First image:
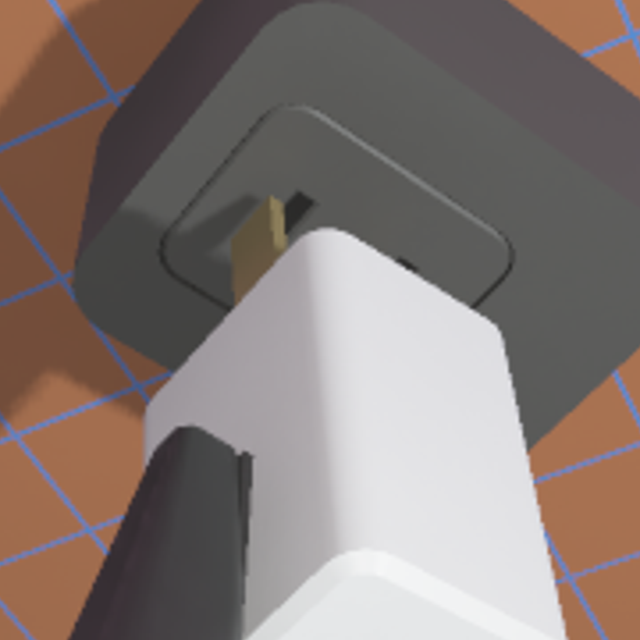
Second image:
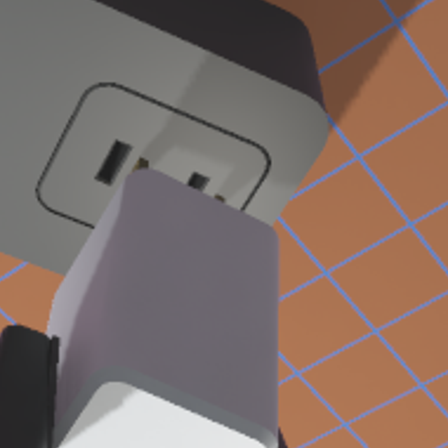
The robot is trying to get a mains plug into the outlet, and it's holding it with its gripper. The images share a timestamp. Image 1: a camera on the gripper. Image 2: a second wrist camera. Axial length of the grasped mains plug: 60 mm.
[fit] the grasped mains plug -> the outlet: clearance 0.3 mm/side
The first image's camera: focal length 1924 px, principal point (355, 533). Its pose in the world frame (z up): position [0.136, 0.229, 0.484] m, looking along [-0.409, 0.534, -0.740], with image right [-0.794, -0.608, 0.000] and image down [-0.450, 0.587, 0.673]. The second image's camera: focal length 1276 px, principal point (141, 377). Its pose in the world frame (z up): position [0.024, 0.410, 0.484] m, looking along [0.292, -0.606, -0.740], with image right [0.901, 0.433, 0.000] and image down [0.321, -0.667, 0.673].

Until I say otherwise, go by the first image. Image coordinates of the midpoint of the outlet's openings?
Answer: (336, 256)
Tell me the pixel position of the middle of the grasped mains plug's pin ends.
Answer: (308, 250)
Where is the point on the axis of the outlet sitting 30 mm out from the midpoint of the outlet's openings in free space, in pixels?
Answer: (334, 449)
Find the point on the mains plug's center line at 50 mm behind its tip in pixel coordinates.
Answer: (347, 621)
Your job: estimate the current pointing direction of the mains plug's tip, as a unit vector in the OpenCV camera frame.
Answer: [-0.08, -0.69, 0.72]
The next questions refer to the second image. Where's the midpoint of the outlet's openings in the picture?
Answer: (152, 178)
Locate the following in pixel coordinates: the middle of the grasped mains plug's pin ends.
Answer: (173, 191)
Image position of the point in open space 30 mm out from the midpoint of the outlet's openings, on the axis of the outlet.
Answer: (153, 306)
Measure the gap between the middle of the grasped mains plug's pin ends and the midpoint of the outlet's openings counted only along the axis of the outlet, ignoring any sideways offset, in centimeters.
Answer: 0.16 cm
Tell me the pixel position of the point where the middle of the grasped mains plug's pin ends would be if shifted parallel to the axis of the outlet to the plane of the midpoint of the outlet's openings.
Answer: (172, 185)
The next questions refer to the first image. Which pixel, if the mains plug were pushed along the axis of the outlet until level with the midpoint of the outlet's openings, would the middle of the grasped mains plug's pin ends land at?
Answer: (308, 241)
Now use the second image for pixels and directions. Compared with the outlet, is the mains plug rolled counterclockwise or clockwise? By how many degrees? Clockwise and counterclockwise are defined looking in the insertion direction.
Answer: Clockwise, 1 degree
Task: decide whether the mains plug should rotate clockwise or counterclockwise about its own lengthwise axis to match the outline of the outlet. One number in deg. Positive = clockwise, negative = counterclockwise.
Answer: -1
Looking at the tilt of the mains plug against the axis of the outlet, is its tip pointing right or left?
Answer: Right
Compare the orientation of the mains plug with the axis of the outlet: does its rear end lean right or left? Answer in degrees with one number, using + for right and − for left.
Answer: -5
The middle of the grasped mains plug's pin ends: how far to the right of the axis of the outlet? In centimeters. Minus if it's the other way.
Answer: 0.30
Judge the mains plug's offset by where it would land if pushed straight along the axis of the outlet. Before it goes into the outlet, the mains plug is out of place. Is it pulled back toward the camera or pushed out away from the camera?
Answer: Pushed out
